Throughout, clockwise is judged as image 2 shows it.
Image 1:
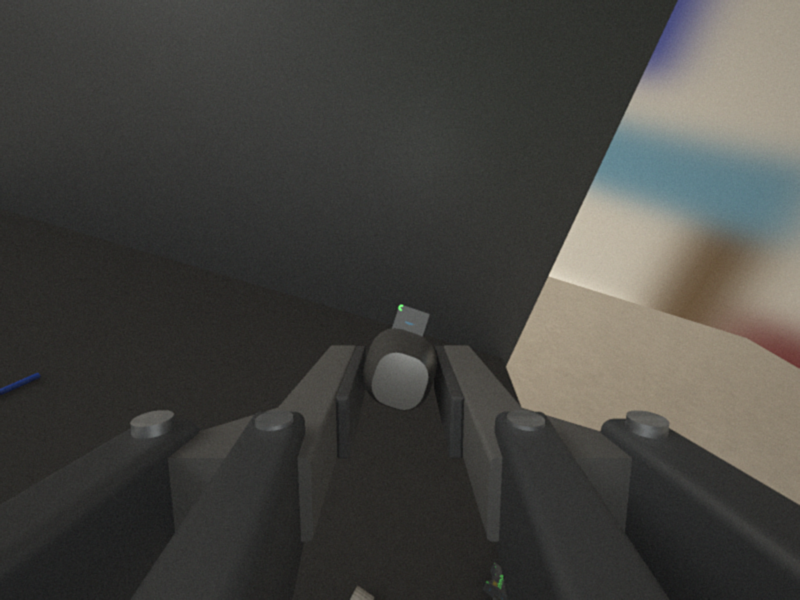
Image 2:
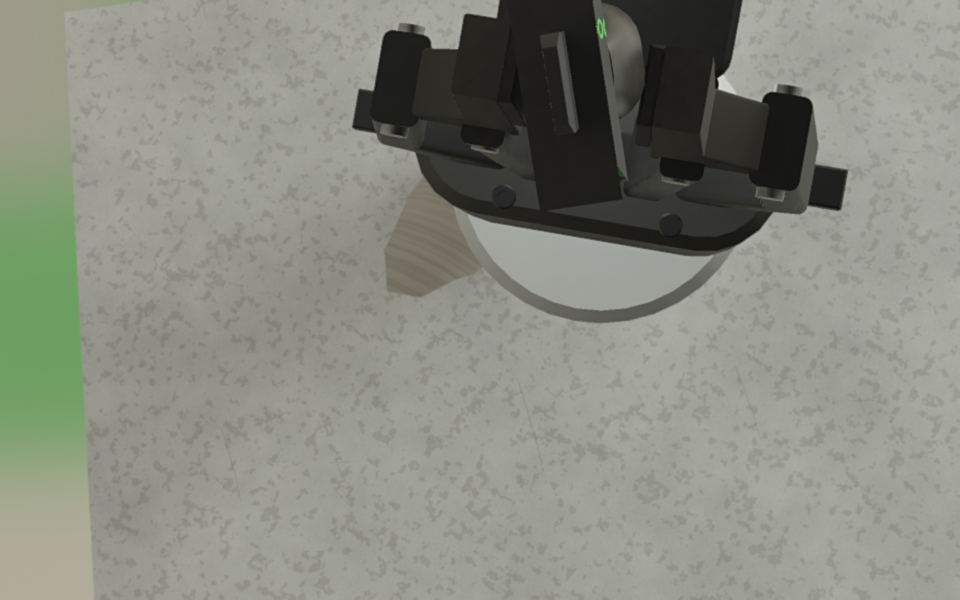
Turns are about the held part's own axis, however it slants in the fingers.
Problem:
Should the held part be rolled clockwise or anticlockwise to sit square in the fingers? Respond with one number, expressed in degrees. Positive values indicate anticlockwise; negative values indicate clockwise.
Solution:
-18
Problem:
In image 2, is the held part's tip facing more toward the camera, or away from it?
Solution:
Toward
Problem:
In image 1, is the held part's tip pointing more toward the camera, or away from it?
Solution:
Away
